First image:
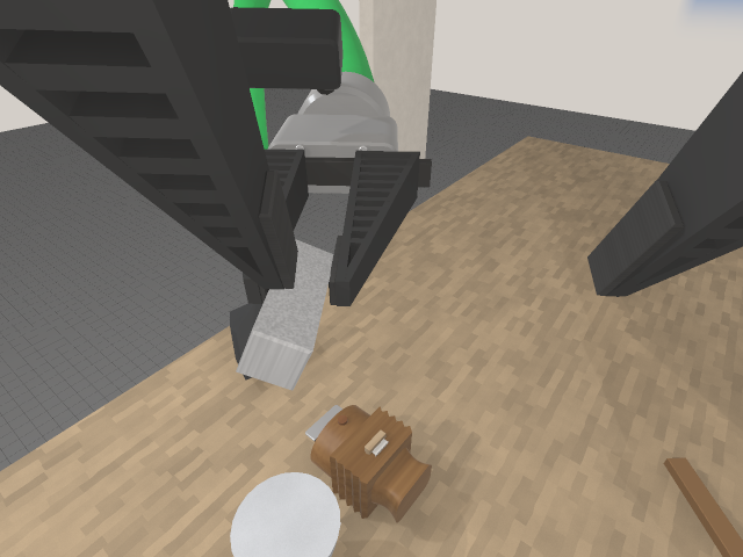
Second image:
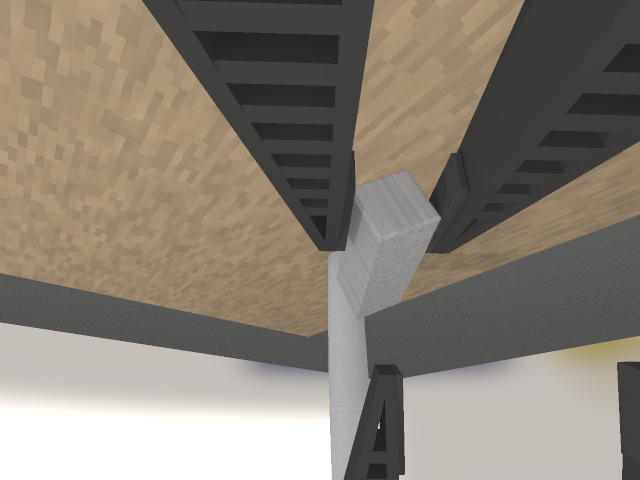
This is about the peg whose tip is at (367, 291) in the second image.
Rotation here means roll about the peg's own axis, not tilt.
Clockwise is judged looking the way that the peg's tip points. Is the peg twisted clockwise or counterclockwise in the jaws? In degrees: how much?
Counterclockwise, 24.0°
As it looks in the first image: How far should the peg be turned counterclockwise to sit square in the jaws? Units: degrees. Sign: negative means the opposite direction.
+24.0
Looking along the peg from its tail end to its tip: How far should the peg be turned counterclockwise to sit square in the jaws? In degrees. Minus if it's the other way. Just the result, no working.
-24.0
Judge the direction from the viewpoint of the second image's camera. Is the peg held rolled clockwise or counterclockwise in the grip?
Counterclockwise
